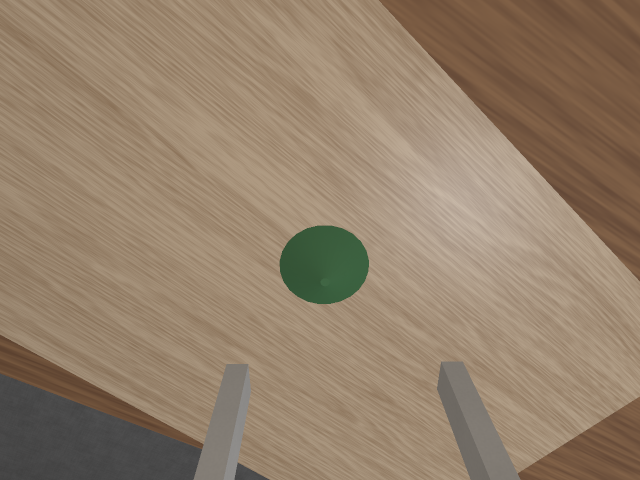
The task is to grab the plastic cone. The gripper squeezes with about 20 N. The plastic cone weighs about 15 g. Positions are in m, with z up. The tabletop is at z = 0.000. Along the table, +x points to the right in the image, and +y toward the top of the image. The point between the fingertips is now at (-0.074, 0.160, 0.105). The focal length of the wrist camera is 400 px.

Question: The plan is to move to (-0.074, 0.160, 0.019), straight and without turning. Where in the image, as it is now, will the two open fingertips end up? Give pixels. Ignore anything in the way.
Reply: (272, 262) and (394, 261)

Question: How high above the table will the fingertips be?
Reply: 0.019 m

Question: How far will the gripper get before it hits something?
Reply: All the way
